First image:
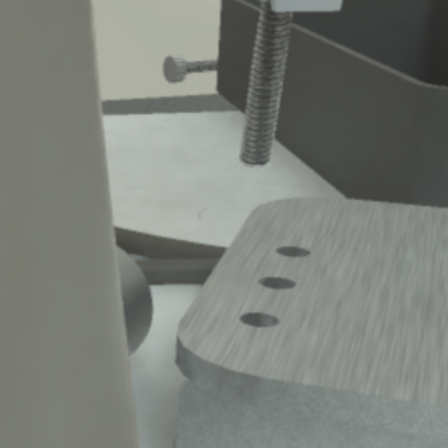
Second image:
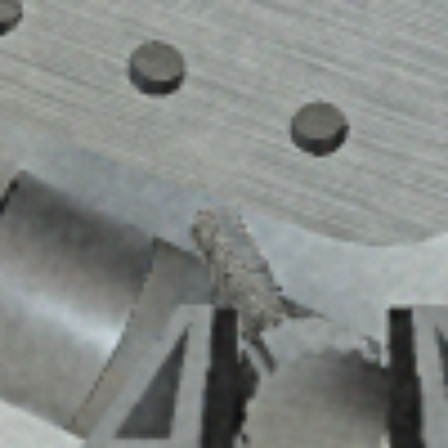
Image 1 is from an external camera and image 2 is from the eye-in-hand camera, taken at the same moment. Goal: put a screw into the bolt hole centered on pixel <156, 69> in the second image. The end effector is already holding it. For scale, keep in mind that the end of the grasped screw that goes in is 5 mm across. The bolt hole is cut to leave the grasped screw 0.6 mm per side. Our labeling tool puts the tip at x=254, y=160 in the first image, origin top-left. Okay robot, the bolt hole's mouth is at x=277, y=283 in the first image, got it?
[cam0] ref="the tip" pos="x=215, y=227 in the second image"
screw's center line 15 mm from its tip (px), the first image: x=266, y=76
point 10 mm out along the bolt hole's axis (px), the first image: x=281, y=227
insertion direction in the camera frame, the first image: [0.01, 0.96, 0.28]
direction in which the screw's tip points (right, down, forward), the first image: [0.02, 0.84, 0.54]
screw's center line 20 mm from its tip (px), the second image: x=271, y=328
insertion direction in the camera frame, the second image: [0.00, -0.27, 0.96]
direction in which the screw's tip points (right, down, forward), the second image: [-0.28, -0.25, 0.93]
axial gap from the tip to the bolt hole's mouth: 23.3 mm
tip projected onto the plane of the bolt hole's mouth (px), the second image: x=227, y=130
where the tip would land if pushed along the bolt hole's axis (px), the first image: x=245, y=298
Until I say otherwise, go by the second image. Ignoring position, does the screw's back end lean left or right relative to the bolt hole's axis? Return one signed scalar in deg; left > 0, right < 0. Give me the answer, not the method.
-16
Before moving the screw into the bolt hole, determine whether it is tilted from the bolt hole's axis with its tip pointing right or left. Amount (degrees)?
16 degrees left
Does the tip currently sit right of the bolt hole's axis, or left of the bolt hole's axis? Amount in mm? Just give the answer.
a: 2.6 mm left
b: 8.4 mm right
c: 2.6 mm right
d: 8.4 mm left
b
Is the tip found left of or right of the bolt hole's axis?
right
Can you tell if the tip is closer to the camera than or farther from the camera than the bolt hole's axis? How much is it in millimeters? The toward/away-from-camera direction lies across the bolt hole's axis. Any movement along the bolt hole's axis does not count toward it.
5.3 mm farther
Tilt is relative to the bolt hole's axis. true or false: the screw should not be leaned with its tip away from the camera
true
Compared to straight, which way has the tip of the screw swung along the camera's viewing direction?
Away from the camera
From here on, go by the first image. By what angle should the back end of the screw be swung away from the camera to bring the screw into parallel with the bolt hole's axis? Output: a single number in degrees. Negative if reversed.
16
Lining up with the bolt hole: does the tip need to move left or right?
right
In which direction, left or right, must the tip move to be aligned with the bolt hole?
right
